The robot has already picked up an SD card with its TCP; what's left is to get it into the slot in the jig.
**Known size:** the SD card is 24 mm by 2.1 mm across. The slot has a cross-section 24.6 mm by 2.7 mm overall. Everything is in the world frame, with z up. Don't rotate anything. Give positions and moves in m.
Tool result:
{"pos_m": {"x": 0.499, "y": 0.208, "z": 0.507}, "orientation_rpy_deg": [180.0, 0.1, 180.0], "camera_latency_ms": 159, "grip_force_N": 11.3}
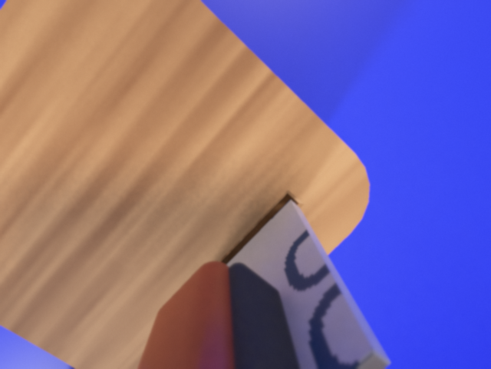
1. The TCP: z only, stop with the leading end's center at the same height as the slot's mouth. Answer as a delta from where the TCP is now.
{"x": 0.000, "y": 0.000, "z": -0.002}

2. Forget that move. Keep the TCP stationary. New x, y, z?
{"x": 0.499, "y": 0.208, "z": 0.507}
